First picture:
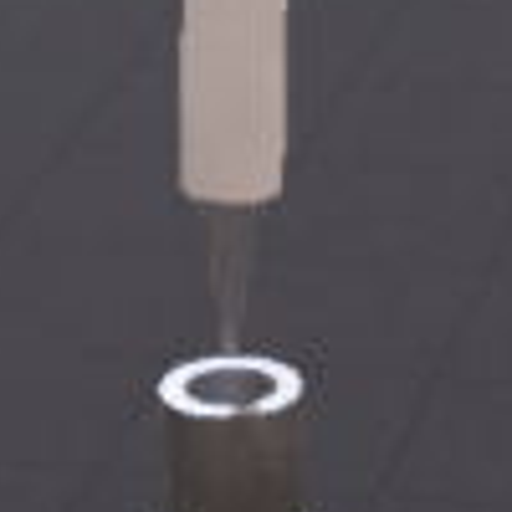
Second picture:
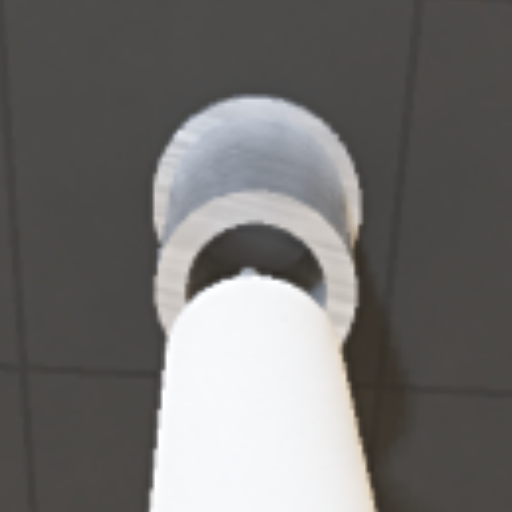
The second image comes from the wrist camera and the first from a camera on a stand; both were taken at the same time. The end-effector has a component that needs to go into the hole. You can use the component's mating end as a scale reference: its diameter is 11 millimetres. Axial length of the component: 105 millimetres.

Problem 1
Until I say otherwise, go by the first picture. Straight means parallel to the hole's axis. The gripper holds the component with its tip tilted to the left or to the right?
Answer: The tip is tilted to the left.
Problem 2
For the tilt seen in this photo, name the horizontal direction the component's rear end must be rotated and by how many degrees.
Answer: Left, 2°
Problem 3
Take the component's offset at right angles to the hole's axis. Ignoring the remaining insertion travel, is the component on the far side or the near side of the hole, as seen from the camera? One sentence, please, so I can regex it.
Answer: It is on the far side.
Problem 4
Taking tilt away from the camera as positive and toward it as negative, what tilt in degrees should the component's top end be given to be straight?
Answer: -5°
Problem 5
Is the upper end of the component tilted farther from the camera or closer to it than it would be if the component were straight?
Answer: farther
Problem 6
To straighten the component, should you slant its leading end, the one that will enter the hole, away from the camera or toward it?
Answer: away
